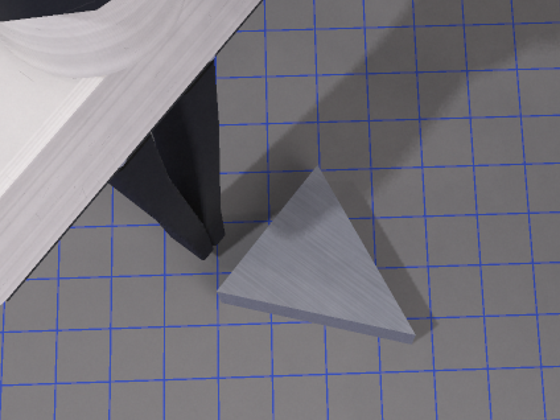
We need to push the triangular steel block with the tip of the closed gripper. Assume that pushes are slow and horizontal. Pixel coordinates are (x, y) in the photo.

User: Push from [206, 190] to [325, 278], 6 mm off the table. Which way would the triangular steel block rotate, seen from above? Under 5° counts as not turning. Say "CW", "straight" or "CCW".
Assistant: straight
